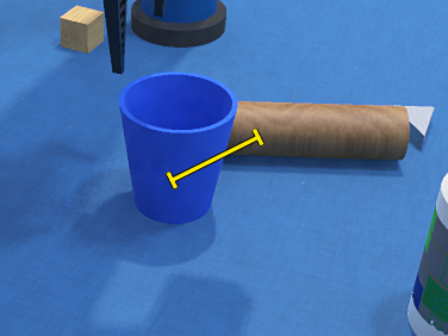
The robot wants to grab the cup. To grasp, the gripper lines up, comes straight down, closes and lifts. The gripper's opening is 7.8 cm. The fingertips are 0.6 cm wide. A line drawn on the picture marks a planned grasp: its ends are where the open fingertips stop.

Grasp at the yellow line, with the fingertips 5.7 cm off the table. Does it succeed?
No.
